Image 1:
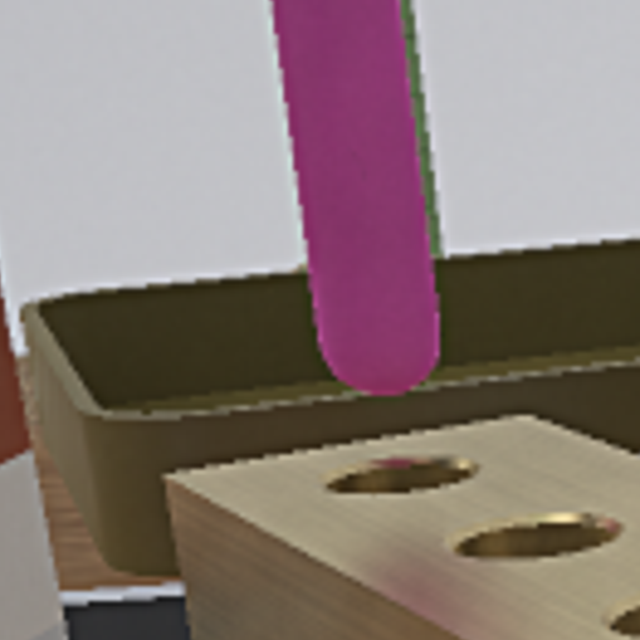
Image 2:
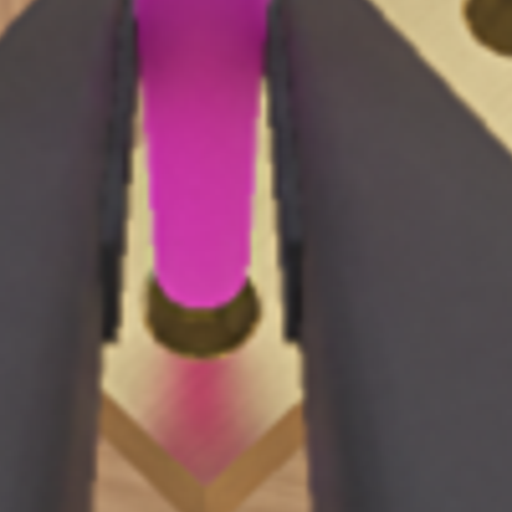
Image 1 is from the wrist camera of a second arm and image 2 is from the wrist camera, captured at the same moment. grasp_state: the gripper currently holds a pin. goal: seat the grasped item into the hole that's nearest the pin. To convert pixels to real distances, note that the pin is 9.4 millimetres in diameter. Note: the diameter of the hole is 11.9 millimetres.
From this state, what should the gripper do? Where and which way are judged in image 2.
It's lined up and straight, so slide it straight in.
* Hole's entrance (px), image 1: (398, 474)
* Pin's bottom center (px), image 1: (387, 393)
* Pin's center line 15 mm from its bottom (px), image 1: (362, 203)
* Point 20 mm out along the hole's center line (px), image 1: (365, 224)
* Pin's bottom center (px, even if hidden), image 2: (201, 278)
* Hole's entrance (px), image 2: (201, 302)
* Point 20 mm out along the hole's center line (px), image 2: (201, 223)
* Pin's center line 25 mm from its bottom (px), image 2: (201, 168)
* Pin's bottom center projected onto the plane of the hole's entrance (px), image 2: (201, 302)
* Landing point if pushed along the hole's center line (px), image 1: (398, 474)
